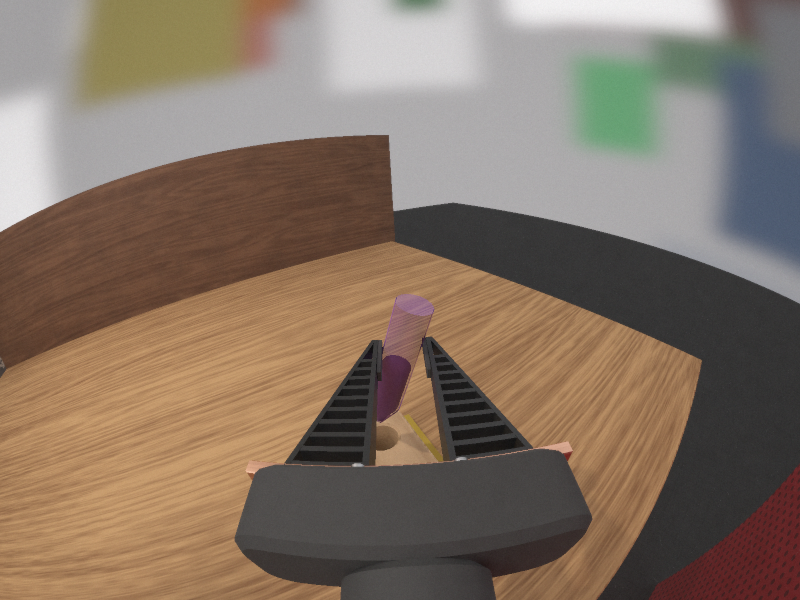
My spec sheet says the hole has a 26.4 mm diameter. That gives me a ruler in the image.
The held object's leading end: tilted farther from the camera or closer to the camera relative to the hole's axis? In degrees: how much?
7° farther
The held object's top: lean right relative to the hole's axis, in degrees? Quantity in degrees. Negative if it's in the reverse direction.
+15
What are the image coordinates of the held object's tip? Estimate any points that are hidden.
[379, 419]
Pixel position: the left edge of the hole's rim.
[365, 438]
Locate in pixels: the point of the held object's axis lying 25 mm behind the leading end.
[386, 398]
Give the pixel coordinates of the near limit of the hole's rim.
[383, 448]
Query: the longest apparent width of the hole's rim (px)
33
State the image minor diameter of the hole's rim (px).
25
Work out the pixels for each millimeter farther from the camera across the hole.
0.9
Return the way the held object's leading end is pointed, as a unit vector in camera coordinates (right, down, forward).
[-0.23, 0.84, 0.49]
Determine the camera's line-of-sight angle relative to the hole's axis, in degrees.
40
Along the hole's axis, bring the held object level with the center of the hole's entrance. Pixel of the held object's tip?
[381, 435]
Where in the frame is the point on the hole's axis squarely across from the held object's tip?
[379, 420]
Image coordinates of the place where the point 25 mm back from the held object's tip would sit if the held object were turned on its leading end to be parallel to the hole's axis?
[376, 395]
